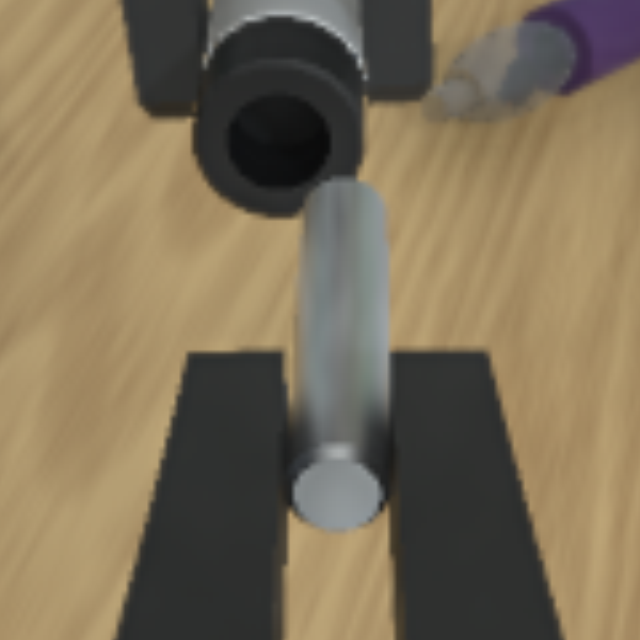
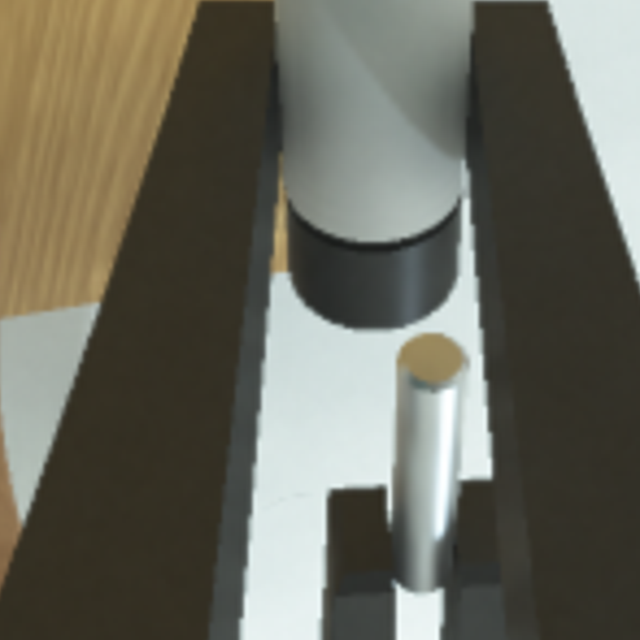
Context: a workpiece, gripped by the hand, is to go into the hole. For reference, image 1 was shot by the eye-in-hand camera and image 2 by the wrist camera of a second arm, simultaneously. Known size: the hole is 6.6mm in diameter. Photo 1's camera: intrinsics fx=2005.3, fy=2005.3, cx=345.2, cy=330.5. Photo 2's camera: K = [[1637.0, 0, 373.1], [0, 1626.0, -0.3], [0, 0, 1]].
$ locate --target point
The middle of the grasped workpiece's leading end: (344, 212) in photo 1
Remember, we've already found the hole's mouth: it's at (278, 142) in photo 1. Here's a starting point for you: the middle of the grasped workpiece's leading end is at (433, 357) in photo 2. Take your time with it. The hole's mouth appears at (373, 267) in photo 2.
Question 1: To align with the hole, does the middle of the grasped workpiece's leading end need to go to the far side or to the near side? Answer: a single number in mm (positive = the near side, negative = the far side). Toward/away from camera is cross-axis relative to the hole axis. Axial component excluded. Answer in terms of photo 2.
0.5
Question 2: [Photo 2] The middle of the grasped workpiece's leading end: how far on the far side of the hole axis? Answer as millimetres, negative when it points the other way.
0.5
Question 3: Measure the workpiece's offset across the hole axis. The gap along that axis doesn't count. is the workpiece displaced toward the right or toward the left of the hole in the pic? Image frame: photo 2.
toward the right
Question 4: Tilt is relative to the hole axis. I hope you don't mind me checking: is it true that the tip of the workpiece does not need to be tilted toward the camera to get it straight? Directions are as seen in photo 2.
Yes
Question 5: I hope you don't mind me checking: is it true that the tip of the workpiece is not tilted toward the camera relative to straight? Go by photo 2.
No
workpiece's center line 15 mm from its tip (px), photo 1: (341, 345)
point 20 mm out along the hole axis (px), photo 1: (267, 291)
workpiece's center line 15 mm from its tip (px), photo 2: (426, 476)
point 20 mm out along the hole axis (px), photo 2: (373, 447)
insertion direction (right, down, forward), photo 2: [0.00, -0.76, -0.64]
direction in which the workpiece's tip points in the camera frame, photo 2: [0.01, -0.75, -0.67]
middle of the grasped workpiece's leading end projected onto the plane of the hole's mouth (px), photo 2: (437, 262)
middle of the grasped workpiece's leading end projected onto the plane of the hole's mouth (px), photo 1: (344, 143)
